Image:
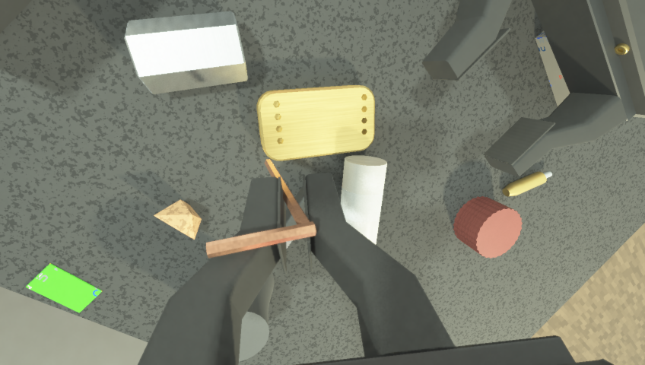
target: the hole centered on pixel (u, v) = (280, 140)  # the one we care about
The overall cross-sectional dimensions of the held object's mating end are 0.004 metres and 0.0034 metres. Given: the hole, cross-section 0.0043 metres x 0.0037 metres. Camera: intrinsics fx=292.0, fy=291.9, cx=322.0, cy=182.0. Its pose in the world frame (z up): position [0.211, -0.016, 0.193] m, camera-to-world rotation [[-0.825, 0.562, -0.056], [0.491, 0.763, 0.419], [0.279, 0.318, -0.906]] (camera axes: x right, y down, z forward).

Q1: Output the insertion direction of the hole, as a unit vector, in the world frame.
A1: [0.00, 0.00, -1.00]
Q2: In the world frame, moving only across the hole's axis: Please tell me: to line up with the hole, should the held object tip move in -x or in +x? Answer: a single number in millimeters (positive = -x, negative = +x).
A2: 11.9
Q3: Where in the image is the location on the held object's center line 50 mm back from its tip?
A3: (288, 197)
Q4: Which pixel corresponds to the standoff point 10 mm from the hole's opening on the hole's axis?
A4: (282, 144)
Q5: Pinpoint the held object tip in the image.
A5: (268, 162)
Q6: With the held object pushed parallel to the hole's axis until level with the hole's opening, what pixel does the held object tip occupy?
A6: (262, 148)
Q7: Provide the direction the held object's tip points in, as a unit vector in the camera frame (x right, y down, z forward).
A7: [-0.31, -0.31, 0.90]
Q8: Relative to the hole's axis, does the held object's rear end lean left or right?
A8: right
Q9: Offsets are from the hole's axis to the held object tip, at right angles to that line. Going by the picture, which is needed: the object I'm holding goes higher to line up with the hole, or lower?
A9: higher
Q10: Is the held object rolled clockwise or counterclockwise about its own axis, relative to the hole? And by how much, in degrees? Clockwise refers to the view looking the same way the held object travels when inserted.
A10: Hard to tell from this view: somewhere between 13° clockwise and 25° counterclockwise. I'd look again from closer, or from another side.
